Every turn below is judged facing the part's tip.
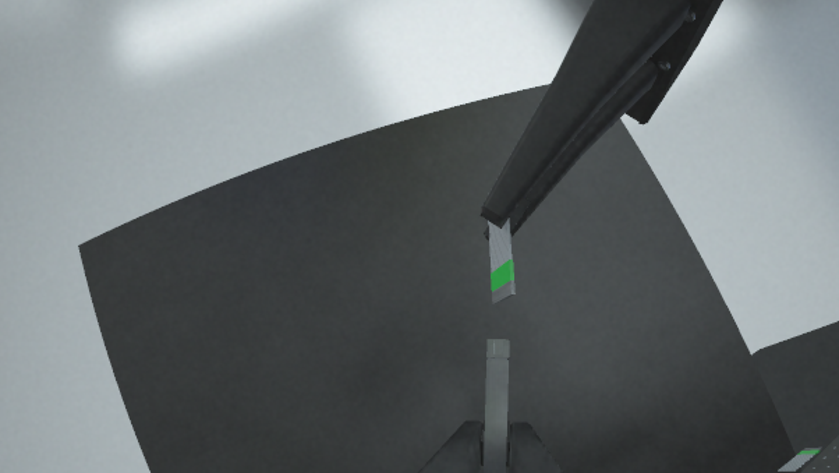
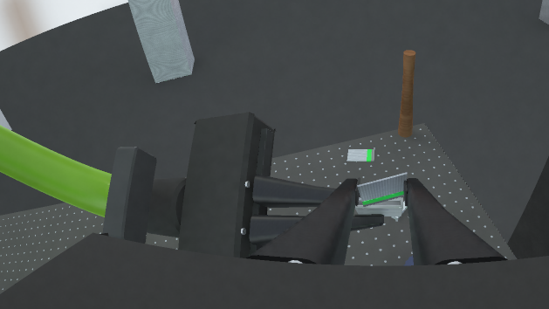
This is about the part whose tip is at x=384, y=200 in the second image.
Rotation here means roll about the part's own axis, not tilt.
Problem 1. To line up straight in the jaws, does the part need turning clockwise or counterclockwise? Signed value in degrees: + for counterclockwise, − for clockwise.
+15
